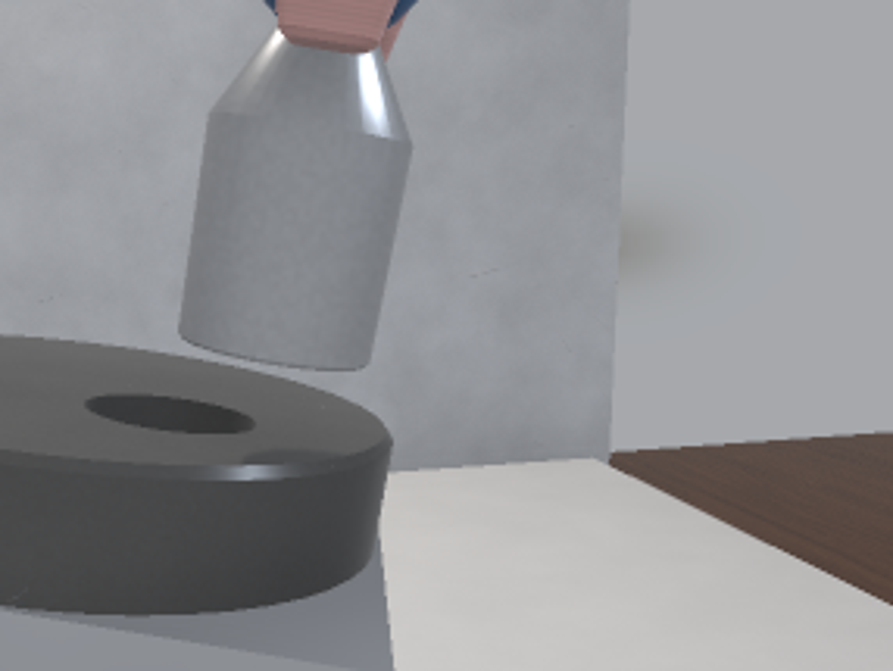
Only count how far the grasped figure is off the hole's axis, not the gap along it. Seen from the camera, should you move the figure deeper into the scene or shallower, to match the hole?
Deeper

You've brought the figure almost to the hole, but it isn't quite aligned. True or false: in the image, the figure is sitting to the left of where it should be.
False

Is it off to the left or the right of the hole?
right

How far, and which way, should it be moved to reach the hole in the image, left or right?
11.4 mm left
